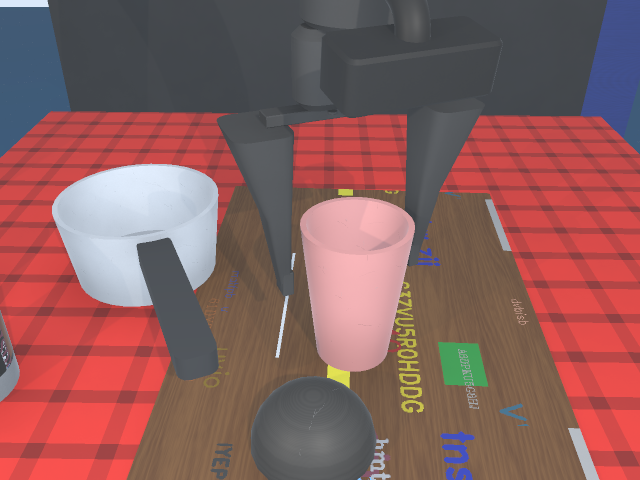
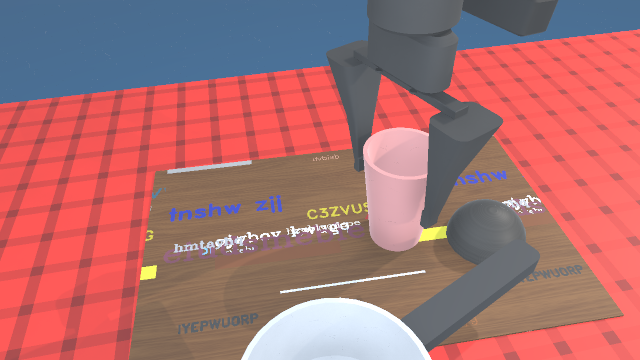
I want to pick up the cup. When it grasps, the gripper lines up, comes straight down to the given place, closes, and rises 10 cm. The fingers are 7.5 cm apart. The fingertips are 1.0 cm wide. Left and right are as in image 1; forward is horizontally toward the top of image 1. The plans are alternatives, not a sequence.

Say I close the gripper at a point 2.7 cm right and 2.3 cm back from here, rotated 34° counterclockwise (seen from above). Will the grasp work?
No.

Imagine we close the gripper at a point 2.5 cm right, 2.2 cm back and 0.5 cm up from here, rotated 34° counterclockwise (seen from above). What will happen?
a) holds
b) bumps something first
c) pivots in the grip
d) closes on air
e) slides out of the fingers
e

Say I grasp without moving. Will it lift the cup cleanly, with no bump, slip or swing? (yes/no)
yes

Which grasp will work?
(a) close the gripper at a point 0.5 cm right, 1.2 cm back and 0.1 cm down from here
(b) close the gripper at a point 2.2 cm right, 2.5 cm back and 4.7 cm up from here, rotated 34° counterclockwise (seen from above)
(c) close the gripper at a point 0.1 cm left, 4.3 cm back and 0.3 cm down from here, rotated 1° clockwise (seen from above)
(a)

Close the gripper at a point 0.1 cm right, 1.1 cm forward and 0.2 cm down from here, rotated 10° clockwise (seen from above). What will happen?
It's held firmly, and lifts cleanly.

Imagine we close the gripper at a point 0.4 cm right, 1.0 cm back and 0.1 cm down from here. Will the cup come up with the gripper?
Yes.

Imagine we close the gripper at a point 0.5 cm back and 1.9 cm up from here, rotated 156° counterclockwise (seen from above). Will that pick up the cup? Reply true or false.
true

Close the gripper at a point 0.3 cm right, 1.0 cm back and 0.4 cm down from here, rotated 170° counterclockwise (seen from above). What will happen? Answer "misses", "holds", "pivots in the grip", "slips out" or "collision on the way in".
holds
